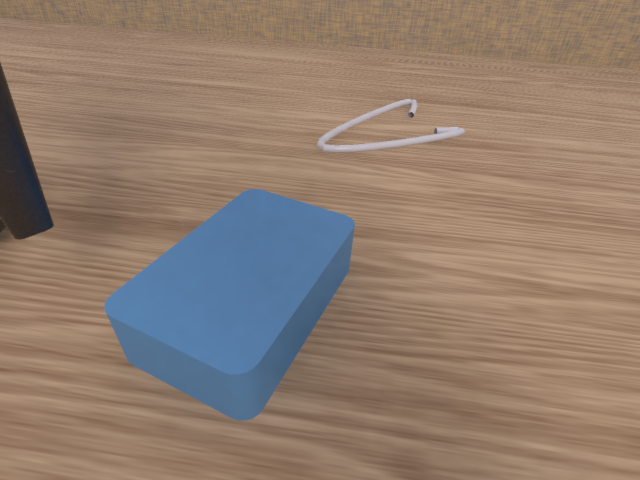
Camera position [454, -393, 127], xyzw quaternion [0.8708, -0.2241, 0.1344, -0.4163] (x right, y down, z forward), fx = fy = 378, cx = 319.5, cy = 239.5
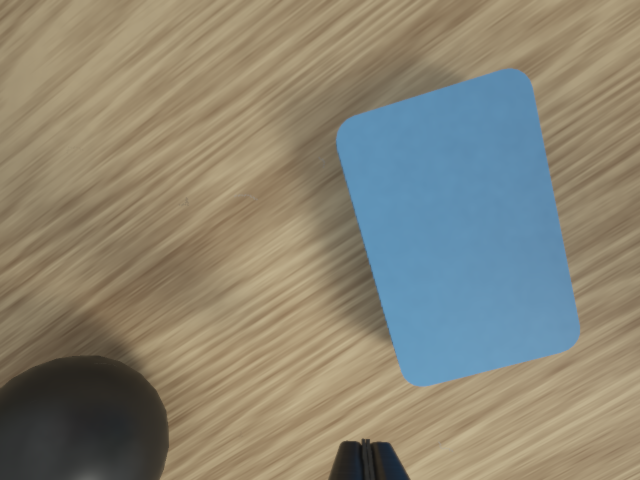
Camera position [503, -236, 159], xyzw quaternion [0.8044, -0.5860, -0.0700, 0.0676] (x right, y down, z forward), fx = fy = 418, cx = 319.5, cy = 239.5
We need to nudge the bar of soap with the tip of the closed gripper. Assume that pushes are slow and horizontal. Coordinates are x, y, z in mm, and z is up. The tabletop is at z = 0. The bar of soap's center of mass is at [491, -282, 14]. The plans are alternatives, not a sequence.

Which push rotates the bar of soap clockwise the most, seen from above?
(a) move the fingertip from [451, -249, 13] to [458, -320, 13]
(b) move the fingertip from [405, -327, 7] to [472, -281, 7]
(b)

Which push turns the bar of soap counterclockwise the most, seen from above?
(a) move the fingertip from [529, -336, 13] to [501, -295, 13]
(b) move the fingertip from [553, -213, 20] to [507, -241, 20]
(b)

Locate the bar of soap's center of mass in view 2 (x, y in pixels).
[450, 232]
